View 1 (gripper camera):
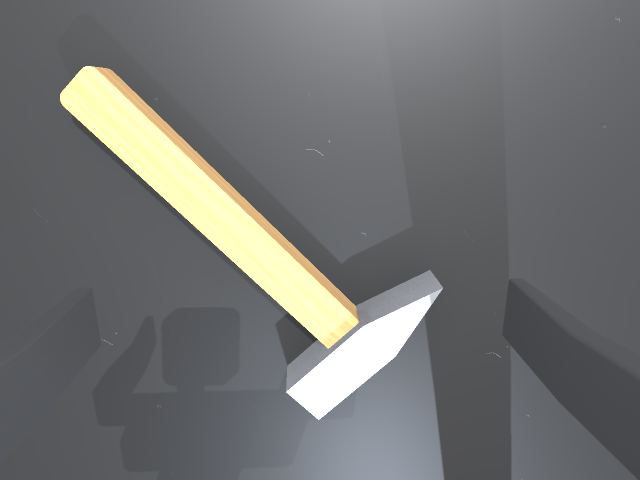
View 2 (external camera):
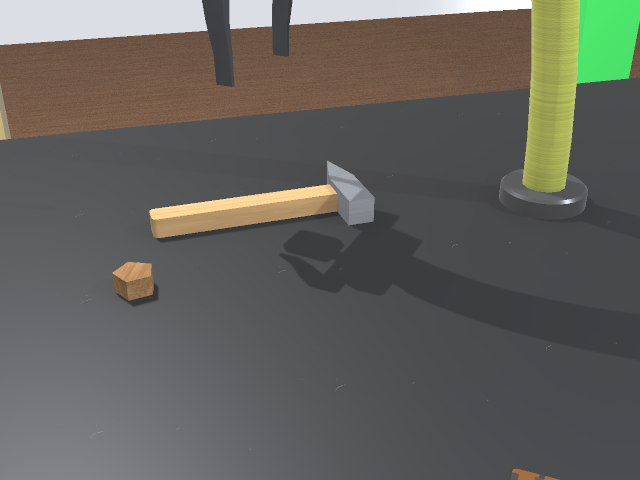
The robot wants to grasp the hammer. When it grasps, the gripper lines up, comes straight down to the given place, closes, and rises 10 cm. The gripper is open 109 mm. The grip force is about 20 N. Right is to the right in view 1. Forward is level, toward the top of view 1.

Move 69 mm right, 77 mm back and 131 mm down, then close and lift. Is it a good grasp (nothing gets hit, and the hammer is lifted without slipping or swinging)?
No.

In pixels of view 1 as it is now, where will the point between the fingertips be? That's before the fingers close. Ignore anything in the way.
(420, 330)
